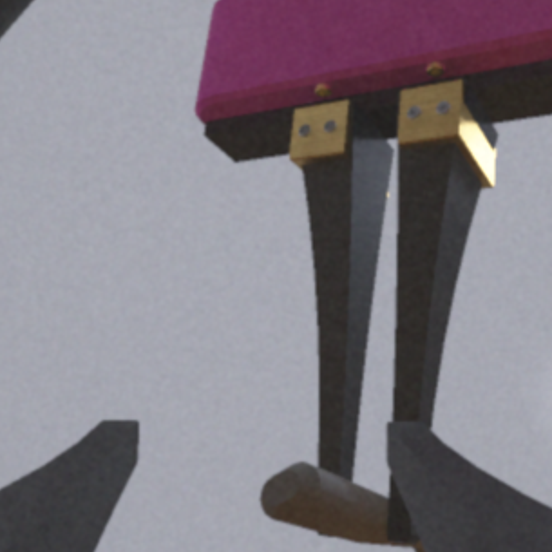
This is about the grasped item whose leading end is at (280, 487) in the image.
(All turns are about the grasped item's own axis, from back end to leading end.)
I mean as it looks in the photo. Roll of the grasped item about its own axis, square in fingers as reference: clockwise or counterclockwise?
Counterclockwise
